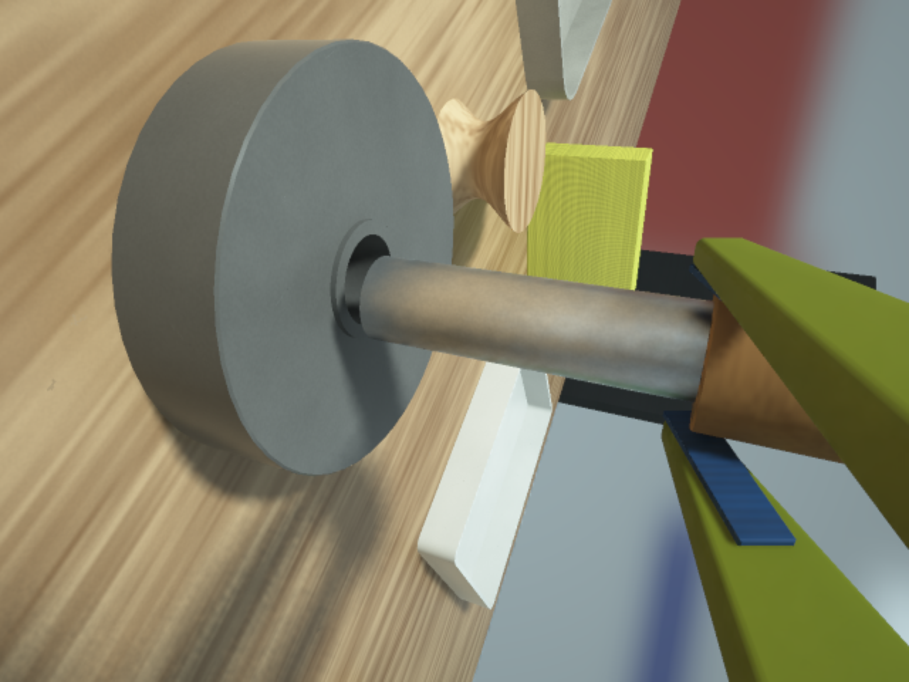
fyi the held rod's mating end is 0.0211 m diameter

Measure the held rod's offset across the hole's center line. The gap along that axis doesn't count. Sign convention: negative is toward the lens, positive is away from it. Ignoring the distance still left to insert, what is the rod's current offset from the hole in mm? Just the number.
-7
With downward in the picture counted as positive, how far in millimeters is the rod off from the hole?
+4 mm
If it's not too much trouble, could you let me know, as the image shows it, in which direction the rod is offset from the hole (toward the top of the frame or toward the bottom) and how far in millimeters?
Toward the bottom of the frame, 4 mm
